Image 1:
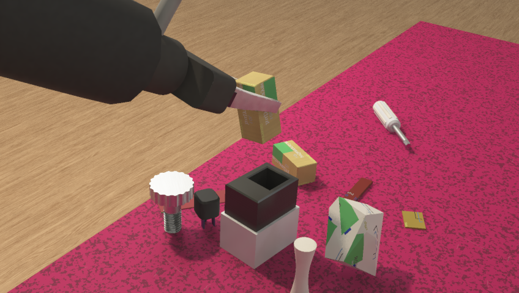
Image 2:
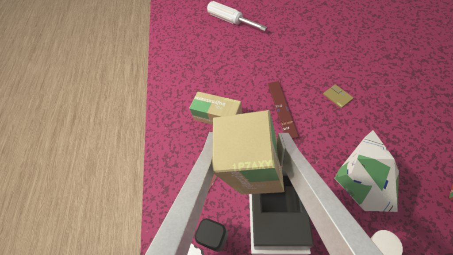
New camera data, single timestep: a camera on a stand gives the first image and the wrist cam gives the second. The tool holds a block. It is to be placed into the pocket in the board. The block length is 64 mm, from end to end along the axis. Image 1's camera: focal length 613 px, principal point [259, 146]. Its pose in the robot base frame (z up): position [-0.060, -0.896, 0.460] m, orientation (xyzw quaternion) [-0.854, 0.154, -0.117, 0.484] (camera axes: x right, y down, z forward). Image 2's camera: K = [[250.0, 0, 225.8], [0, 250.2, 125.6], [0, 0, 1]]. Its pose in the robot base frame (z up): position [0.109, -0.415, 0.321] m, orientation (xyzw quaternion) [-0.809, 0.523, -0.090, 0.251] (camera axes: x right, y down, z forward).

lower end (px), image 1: [261, 135]
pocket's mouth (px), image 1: [268, 177]
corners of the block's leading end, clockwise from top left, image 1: [243, 138], [260, 127], [280, 133], [262, 144]
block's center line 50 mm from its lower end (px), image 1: [255, 91]
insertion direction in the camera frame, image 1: [-0.05, 0.86, 0.50]
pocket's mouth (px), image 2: [279, 192]
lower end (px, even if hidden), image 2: [261, 172]
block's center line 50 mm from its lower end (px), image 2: [246, 149]
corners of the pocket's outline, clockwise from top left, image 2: [260, 175], [295, 174], [300, 211], [262, 212]
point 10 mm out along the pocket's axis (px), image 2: [280, 189]
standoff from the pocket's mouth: 43.4 mm
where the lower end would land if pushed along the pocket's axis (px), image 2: [260, 189]
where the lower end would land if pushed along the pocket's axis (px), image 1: [259, 171]
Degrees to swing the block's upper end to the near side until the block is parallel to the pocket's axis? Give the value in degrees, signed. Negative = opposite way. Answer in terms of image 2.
-7
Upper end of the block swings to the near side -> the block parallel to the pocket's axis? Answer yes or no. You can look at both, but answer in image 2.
no
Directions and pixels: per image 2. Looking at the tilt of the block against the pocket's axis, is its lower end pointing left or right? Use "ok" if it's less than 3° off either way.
right
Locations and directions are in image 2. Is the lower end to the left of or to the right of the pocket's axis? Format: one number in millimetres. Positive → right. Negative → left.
-15.6
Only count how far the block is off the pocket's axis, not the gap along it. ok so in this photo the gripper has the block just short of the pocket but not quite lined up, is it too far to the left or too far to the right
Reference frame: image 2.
too far to the left
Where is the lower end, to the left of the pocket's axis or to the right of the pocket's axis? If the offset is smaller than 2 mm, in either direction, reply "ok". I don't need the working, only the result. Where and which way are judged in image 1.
left
